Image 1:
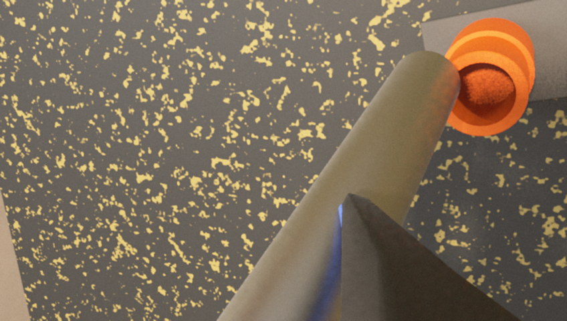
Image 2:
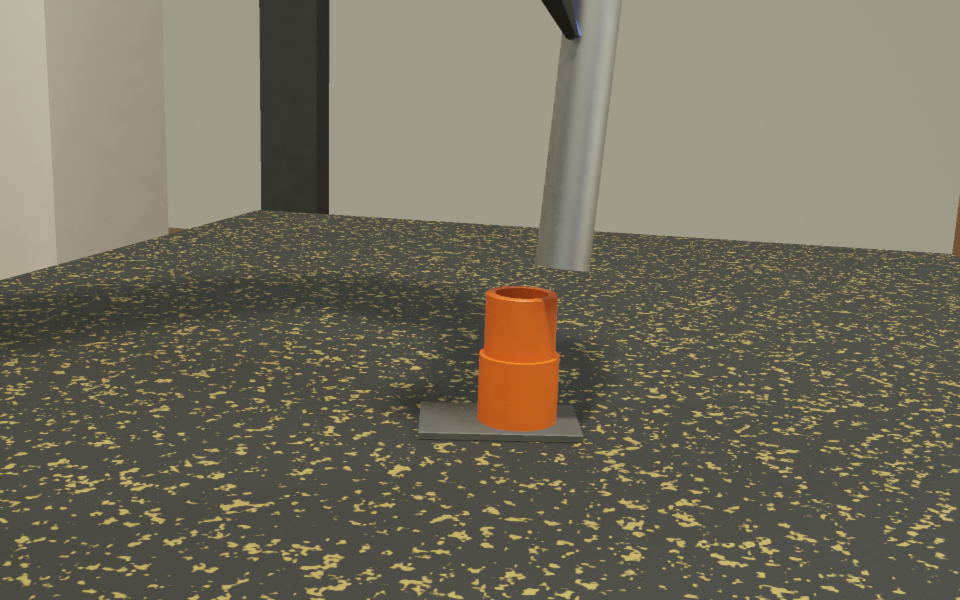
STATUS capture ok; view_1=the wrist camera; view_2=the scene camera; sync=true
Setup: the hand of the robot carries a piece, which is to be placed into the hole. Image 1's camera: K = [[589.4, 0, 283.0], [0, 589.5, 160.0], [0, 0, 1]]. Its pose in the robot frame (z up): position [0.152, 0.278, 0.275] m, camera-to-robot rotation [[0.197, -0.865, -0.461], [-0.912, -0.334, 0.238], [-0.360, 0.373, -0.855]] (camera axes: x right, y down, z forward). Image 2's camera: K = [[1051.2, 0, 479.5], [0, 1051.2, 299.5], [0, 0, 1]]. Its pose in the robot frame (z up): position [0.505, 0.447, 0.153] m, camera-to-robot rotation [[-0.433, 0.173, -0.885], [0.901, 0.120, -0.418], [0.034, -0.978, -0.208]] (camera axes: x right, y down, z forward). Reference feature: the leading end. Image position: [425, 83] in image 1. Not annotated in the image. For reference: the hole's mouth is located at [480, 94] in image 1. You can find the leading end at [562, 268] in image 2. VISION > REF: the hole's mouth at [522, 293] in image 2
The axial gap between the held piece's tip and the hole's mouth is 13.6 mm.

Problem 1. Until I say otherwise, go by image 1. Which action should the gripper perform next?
Swing the piece's rear end 8 deg toward the camera, pivoting on its leading end. Move the piece 19 mm right and 1 mm away from the camera. Then slide it straight in.
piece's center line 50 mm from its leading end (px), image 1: [386, 152]
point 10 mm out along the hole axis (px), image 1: [478, 103]
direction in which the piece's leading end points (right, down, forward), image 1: [0.40, -0.48, 0.78]
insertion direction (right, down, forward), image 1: [0.36, -0.37, 0.85]
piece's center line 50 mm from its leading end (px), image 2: [576, 150]
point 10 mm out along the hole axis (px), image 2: [523, 270]
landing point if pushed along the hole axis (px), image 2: [560, 299]
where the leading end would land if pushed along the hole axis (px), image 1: [431, 73]
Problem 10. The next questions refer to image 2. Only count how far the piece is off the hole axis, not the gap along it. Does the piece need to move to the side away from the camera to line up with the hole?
Yes
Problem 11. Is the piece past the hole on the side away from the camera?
No
